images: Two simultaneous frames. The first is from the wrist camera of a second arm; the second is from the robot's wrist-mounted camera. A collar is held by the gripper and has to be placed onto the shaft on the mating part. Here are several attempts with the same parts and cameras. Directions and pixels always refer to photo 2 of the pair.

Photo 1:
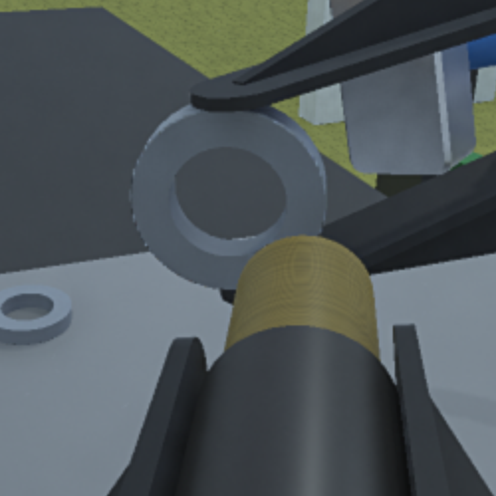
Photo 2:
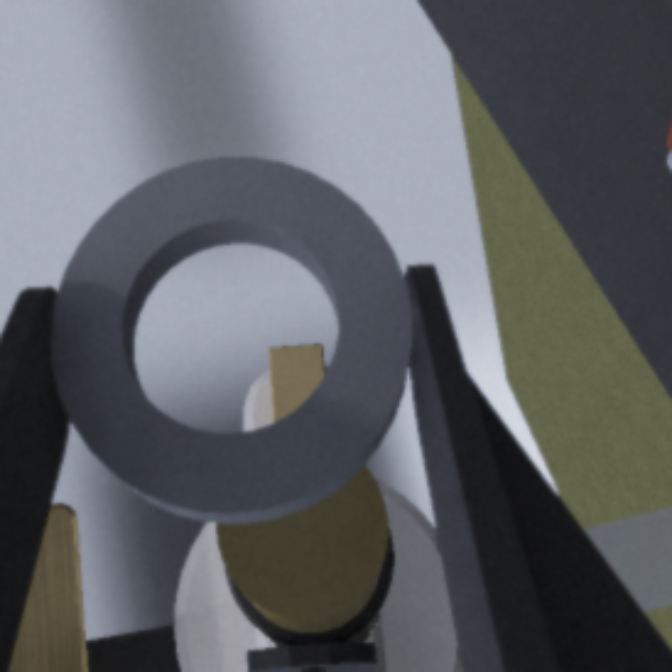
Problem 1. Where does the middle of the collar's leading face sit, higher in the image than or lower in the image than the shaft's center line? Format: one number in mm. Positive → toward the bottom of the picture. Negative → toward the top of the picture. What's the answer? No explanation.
-13.5
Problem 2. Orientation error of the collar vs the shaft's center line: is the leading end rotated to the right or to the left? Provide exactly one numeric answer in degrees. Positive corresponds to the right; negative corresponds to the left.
1
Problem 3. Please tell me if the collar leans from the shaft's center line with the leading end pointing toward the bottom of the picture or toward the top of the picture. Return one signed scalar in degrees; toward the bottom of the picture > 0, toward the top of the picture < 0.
0
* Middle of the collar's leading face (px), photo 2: (236, 341)
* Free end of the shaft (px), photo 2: (301, 524)

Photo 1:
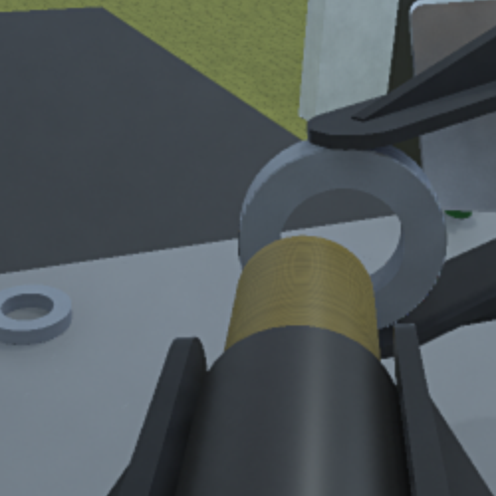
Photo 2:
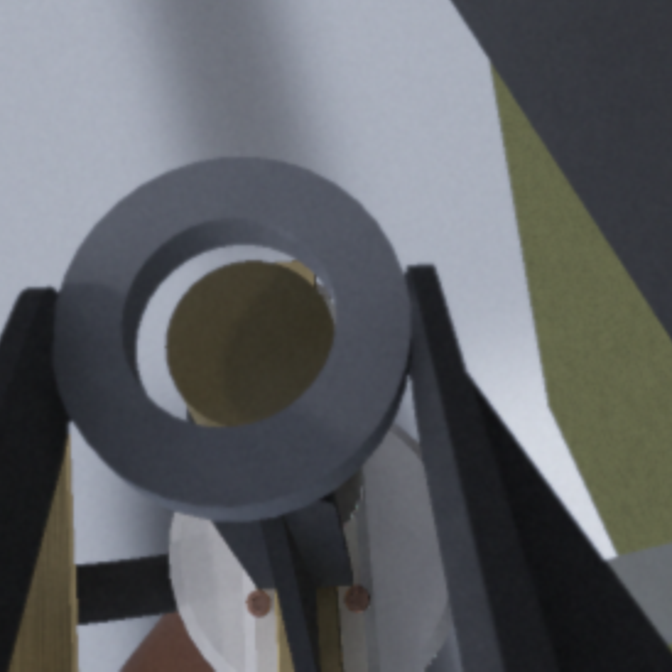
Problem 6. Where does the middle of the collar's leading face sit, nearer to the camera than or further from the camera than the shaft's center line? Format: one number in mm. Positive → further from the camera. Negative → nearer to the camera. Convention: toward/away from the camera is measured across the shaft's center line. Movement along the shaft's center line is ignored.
-5.5
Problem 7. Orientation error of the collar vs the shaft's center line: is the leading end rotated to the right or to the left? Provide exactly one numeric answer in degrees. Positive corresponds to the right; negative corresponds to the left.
1
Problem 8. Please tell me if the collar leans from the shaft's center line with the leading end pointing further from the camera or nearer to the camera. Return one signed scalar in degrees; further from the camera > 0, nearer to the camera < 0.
-2
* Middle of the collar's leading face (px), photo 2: (238, 341)
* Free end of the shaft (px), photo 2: (249, 341)

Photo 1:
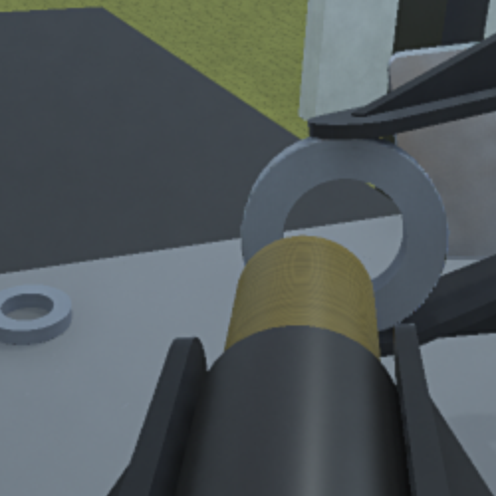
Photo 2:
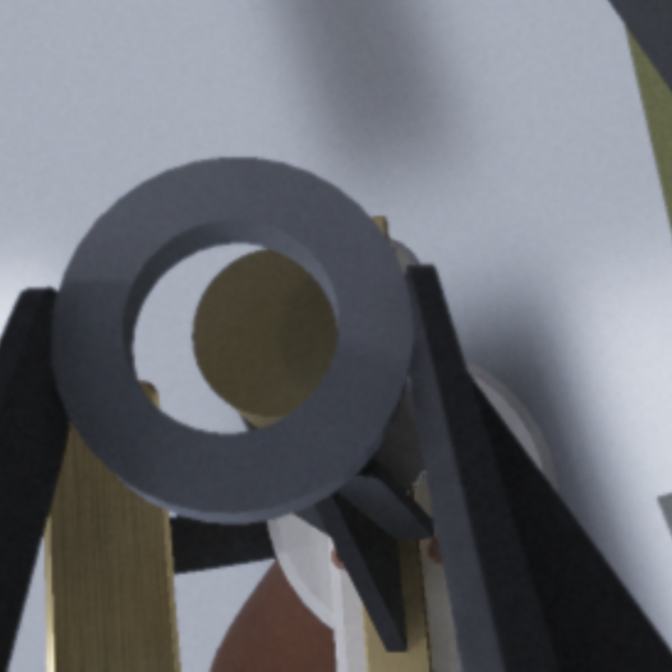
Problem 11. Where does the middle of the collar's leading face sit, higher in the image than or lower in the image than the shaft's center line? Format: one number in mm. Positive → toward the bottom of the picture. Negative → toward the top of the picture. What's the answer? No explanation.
6.1
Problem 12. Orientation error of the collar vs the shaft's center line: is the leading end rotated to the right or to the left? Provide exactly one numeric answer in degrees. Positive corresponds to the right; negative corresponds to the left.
-9
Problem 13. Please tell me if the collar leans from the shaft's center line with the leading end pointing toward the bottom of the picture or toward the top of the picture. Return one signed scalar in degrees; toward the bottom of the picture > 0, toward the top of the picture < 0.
2
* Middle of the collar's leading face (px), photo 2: (235, 341)
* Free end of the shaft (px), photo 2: (273, 329)

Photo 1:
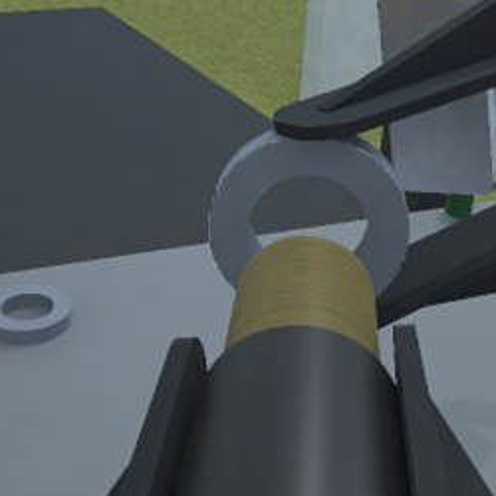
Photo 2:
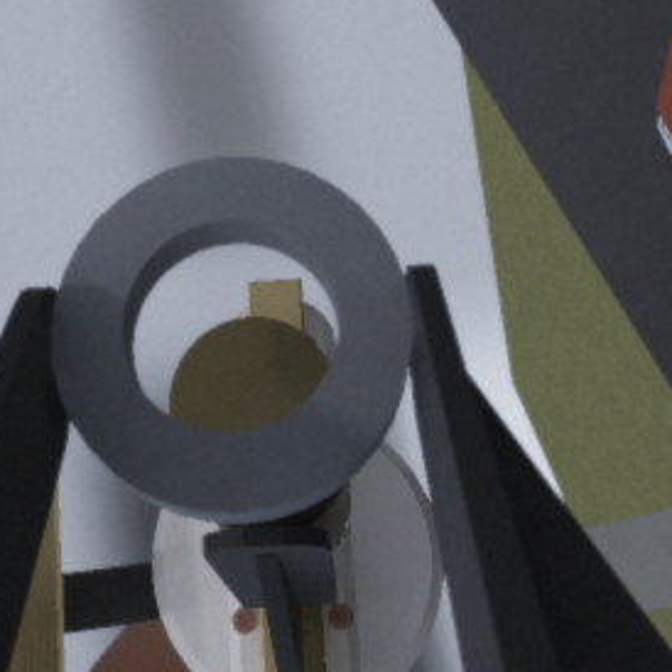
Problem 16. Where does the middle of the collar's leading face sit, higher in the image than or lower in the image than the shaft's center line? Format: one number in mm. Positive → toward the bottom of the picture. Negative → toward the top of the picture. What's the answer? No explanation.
0.0
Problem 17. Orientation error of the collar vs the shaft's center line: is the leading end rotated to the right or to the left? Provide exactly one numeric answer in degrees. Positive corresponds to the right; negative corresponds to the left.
0
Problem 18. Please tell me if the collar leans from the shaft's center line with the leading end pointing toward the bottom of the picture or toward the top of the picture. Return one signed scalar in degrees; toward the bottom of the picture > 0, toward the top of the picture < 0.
0
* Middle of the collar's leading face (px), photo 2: (235, 341)
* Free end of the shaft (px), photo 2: (252, 398)

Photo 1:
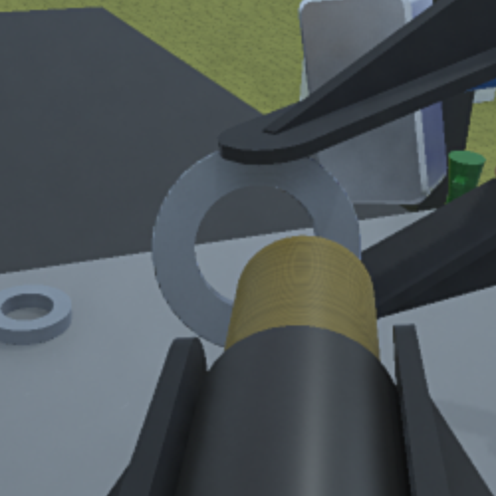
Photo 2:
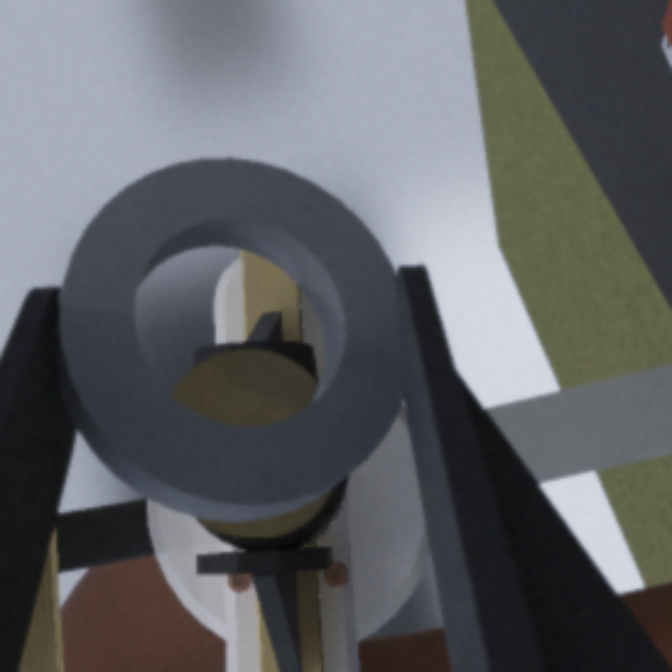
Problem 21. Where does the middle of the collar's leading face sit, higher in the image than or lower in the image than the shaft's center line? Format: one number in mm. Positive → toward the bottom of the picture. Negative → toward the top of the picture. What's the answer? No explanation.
-8.1
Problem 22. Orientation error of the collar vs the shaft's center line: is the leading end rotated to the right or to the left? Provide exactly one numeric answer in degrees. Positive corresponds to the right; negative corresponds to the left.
-18
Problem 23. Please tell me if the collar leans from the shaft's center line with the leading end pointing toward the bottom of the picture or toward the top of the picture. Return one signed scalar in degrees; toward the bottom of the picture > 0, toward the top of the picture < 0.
11
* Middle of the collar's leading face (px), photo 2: (225, 341)
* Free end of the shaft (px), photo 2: (247, 440)

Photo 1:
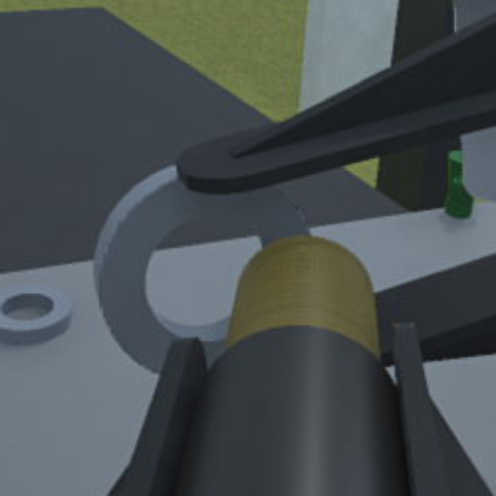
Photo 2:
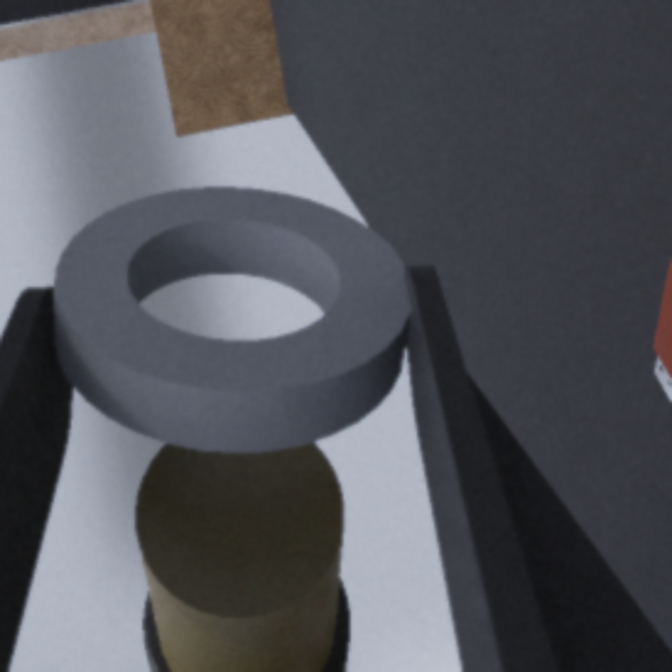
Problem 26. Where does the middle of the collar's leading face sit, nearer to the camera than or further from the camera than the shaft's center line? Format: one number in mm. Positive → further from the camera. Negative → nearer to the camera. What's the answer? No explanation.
14.5
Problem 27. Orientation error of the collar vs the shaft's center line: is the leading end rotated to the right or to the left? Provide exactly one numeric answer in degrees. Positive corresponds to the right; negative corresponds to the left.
-5
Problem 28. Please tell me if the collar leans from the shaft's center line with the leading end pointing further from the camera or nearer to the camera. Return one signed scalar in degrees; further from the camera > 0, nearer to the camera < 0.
-21
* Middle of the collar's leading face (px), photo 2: (230, 332)
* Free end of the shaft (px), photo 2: (239, 508)
